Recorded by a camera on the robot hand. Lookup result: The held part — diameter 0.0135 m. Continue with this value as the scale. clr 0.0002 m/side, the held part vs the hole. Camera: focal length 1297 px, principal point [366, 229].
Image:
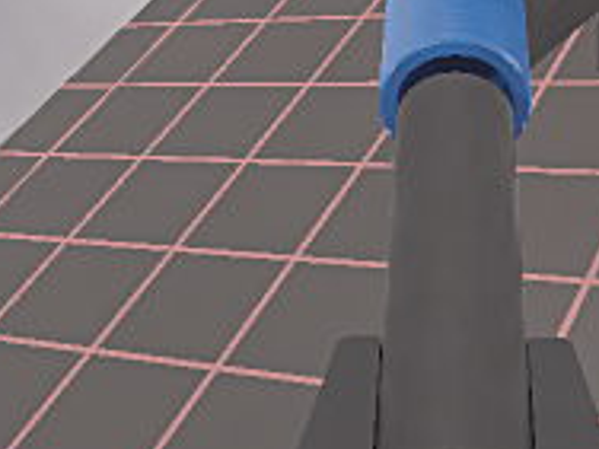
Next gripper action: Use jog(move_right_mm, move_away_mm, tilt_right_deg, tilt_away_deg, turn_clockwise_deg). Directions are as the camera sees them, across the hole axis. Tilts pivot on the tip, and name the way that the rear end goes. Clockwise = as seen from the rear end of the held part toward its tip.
jog(0.0, 0.0, 0, 0, 0)
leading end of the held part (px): [454, 121]
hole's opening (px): [454, 105]
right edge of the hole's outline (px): [514, 104]
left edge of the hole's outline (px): [395, 105]
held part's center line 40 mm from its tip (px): [454, 370]
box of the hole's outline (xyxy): [396, 55, 514, 152]
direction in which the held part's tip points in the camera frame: [0.05, -0.64, 0.77]
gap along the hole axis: 3.4 mm
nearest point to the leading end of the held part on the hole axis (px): [454, 121]
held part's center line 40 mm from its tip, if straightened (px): [455, 371]
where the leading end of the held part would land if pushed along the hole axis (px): [454, 105]
